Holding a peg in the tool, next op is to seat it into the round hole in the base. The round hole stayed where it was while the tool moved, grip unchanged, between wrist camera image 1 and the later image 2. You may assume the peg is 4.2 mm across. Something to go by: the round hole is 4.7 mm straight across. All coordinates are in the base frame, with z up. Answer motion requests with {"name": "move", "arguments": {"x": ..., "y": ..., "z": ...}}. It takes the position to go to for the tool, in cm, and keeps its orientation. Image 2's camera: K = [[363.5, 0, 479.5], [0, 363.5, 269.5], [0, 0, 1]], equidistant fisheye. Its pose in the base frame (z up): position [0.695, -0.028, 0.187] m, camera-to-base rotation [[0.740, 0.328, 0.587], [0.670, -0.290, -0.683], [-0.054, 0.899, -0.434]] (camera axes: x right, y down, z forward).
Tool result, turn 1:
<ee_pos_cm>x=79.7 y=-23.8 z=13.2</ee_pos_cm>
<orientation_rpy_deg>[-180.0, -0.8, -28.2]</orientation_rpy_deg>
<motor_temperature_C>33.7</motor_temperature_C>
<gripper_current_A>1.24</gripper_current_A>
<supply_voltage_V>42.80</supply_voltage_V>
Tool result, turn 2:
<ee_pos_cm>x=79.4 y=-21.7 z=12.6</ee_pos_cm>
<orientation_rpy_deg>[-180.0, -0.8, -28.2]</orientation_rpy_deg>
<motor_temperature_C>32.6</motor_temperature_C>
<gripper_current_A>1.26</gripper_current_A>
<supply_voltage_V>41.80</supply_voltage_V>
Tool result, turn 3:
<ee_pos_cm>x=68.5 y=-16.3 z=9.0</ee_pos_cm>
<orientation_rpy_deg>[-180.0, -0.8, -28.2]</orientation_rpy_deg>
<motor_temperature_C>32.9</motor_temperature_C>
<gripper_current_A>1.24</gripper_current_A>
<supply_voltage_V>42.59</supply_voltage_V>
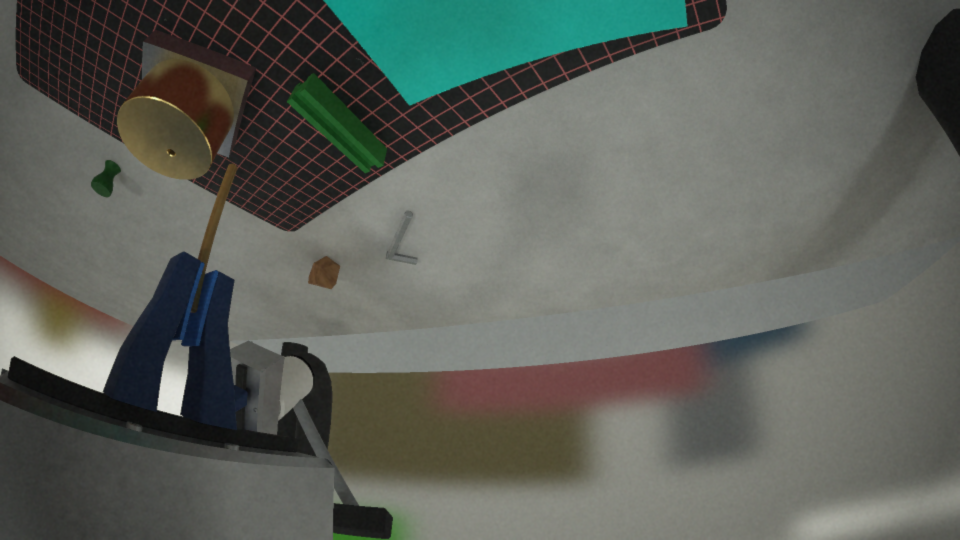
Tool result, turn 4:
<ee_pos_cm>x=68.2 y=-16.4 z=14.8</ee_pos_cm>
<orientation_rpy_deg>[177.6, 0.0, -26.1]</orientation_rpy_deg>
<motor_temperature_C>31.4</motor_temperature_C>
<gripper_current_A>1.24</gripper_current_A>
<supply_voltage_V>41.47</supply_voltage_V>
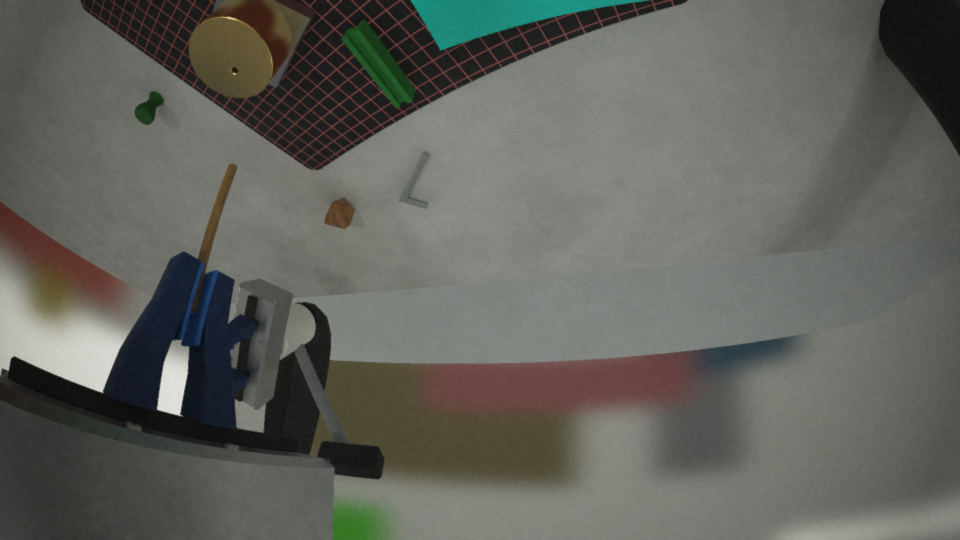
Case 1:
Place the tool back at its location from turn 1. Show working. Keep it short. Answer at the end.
Now at x=68.2 y=-16.4 z=14.8
Move by x=11.5 y=-7.4 z=-1.6
x: 68.2 + 11.5 = 79.7
y: -16.4 - 7.4 = -23.8
z: 14.8 - 1.6 = 13.2
=> {"name": "move", "arguments": {"x": 79.7, "y": -23.8, "z": 13.2}}

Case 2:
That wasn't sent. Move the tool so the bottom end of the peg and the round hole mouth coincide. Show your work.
Now at x=68.2 y=-16.4 z=14.8
Move by x=-3.1 y=-1.8 z=-6.6
x: 68.2 - 3.1 = 65.1
y: -16.4 - 1.8 = -18.2
z: 14.8 - 6.6 = 8.2
=> {"name": "move", "arguments": {"x": 65.1, "y": -18.2, "z": 8.2}}
